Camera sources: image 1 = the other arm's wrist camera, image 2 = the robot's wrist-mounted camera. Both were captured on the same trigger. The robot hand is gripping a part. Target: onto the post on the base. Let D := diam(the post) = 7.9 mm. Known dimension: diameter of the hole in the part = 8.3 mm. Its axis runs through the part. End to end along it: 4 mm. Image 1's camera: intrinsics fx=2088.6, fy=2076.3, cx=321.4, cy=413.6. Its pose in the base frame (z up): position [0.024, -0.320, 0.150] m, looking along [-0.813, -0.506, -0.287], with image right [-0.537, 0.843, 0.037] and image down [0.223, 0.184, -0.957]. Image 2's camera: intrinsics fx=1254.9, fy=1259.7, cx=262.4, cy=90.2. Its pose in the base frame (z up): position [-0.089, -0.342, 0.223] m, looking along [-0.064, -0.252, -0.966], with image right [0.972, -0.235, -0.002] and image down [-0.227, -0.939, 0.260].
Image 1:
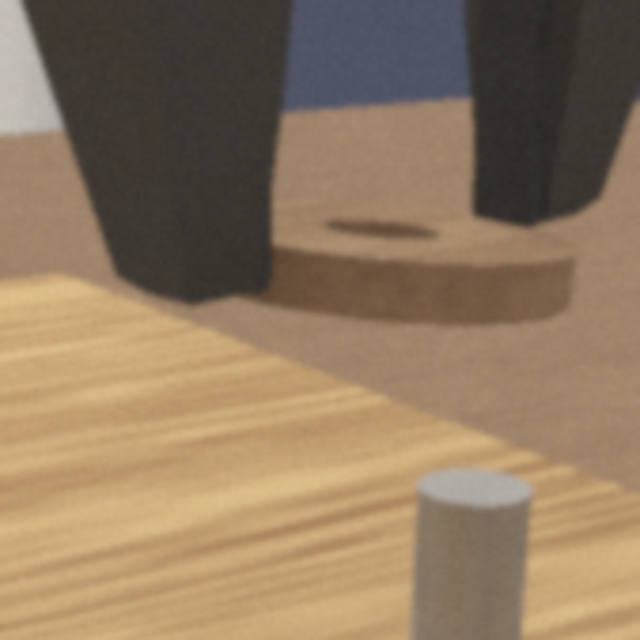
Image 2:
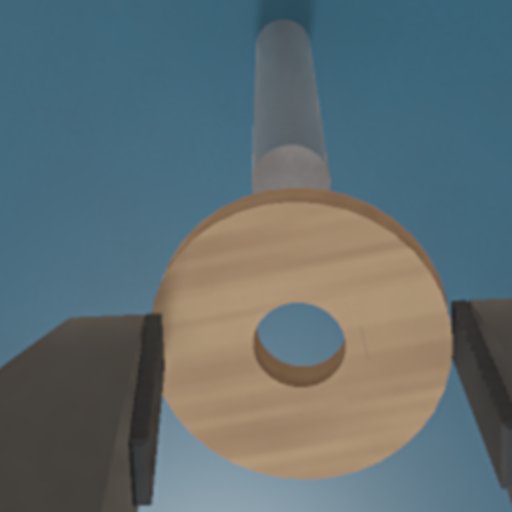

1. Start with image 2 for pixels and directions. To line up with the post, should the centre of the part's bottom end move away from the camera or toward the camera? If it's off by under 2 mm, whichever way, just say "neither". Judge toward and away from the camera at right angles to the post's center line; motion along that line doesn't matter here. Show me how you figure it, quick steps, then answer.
Image 2: leading end at (301, 325), post at (291, 182)
Image 1: leading end at (376, 286), post at (474, 486)
Let g be the gap along the axis, d the offset away from image 2's camera, and s the offset to the right in image 2
s ≈ 0.2 mm
In image 2 it looks 13.0 mm out along the axis: 0.33 g + 0.94 d = 13.0
In image 1 it looks 13.5 mm out along the axis: 0.95 g + 0.19 d - 0.25 s = 13.5
Solving: g = 12.4 mm, d = 9.5 mm
So: Toward

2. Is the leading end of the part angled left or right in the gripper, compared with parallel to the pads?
Right

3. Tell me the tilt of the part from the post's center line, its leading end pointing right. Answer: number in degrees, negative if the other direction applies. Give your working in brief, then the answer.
Leading end at (301, 325)
10 mm back along its center line: (295, 378)
If it were straight, that would be at (304, 377)
The difference has a component of 9.4 px left
At about 11.9 px/mm, that's 9.4 / 11.9 = 0.8 mm
Its tail end leans asin(0.8 / 10) = 5° that way, so its leading end points right
So: 5
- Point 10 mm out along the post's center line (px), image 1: (483, 345)
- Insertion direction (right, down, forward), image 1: [-0.04, 0.96, 0.29]
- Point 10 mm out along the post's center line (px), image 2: (293, 219)
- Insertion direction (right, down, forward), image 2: [0.00, -0.26, 0.97]
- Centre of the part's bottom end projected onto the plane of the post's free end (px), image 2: (298, 271)
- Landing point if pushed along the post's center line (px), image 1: (368, 455)

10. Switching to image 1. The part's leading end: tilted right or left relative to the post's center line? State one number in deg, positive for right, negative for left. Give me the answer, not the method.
-3

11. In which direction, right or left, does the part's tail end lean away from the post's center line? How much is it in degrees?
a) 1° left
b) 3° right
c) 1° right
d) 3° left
b
